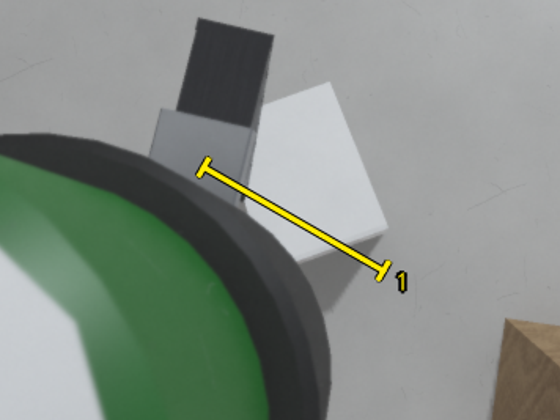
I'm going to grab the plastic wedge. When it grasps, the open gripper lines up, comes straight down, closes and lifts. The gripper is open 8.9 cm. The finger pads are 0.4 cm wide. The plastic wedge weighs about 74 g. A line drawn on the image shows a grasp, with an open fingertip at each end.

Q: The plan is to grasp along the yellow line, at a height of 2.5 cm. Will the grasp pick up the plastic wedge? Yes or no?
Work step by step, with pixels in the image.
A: Open fingertips: (203, 167) and (383, 270)
Way in: clear.
The fingers overlap it by 1.3 cm from their tips.
They meet a corner or a slope.
That's too steep for friction to hold.
Answer: No
